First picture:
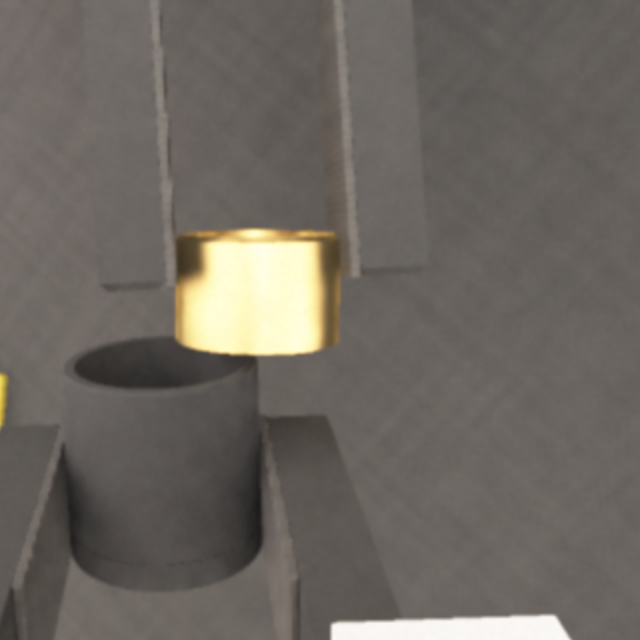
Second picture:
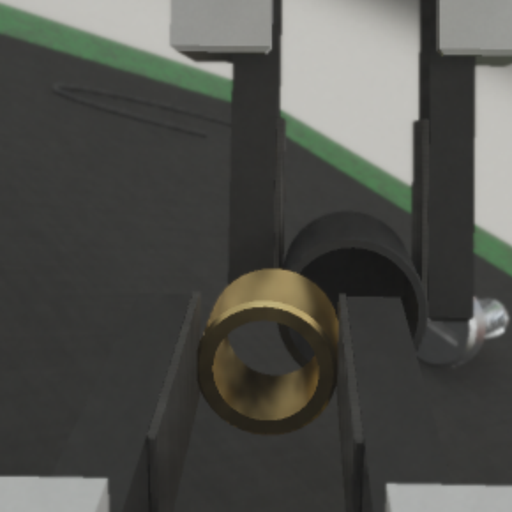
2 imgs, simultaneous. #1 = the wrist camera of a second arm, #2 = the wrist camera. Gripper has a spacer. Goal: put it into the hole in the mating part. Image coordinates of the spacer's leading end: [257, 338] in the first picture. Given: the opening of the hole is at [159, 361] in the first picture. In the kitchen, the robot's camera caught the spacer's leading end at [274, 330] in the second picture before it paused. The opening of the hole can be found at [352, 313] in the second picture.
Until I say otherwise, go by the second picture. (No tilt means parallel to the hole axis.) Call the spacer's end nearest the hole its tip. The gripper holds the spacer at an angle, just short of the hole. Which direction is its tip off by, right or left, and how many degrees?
Right, 2 degrees

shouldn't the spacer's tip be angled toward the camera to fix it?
no

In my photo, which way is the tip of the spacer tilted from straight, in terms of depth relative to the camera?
Toward the camera

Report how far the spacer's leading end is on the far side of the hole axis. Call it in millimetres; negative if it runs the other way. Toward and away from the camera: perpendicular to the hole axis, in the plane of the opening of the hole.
2.9

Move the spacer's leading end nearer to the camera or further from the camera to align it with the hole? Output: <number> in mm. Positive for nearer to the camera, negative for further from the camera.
2.9
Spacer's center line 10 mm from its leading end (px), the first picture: [257, 264]
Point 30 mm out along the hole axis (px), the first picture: [150, 133]
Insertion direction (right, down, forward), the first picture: [0.04, 0.99, 0.14]
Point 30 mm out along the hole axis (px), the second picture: [361, 383]
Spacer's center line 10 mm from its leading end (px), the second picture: [268, 358]
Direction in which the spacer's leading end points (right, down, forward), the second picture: [0.07, -0.15, 0.99]
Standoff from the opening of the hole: 1.8 mm
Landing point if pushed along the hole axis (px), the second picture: [274, 327]
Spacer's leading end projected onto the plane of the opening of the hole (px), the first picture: [257, 351]
